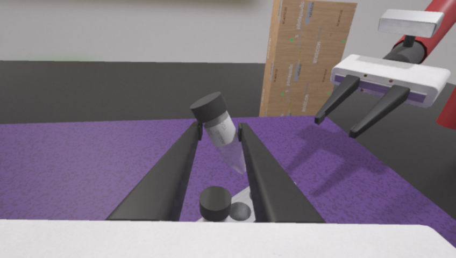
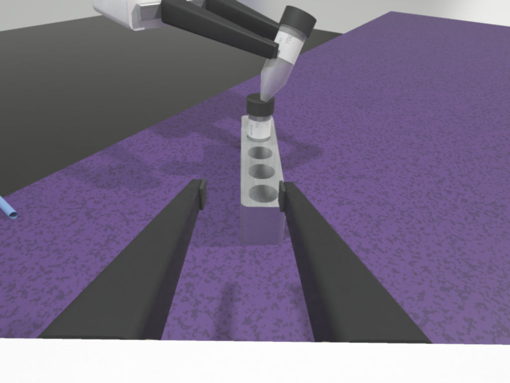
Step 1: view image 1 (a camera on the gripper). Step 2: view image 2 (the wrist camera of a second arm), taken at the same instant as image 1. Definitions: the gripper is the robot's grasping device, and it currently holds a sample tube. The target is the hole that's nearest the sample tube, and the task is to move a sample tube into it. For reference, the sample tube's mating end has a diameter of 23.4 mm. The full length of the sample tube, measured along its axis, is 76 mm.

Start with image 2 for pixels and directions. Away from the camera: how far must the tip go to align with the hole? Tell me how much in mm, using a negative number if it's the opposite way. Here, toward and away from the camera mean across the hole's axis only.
-0.2

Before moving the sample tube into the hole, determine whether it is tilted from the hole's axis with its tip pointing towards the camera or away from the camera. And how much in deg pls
Towards, 19°

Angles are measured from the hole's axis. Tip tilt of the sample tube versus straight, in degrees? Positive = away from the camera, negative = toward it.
-19°
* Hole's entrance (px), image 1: (239, 211)
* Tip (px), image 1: (242, 171)
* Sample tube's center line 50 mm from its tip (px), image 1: (219, 126)
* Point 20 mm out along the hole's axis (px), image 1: (240, 197)
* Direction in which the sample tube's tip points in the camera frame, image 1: [0.42, 0.83, 0.35]
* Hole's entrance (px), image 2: (259, 152)
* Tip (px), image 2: (263, 100)
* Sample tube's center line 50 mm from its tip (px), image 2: (287, 45)
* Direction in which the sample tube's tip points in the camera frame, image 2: [-0.40, 0.87, 0.28]
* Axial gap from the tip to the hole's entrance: 52.7 mm
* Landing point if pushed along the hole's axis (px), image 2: (260, 152)
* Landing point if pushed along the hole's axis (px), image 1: (239, 210)

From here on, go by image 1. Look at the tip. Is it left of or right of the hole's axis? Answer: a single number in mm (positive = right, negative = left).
-0.5
